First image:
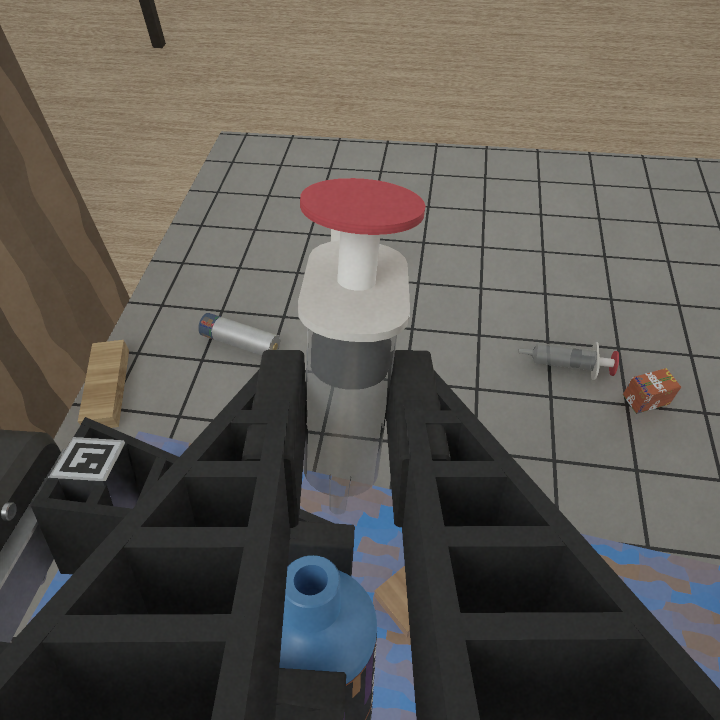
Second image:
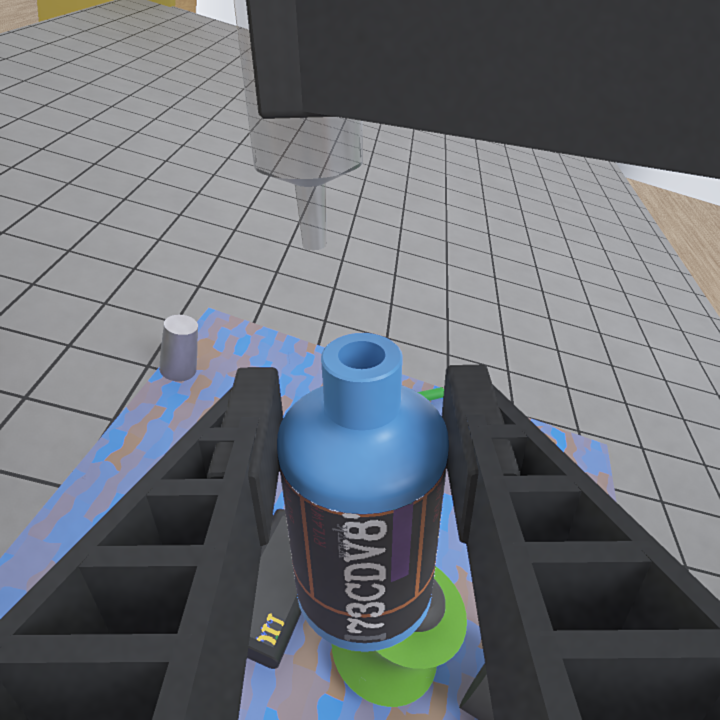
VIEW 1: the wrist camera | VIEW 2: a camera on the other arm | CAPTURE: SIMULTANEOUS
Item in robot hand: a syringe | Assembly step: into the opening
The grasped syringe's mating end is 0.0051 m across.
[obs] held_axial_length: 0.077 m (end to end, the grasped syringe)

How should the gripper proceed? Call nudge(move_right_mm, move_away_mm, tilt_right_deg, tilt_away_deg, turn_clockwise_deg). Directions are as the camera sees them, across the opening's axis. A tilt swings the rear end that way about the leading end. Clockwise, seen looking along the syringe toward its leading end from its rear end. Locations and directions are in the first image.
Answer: nudge(-7.3, -7.0, -4, 0, 0)
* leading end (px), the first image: [337, 508]
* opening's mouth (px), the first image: [310, 579]
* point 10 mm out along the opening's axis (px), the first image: [309, 555]
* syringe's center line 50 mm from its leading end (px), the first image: [351, 335]
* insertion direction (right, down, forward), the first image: [-0.01, 0.79, 0.61]
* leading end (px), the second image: [314, 245]
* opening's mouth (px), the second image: [361, 354]
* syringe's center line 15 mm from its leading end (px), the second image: [308, 154]
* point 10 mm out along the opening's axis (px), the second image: [361, 307]
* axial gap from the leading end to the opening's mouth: 18.5 mm
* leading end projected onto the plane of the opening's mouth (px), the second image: [320, 335]
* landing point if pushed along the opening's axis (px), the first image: [338, 554]
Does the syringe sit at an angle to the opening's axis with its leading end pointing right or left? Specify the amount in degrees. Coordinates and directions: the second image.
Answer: right, 1°
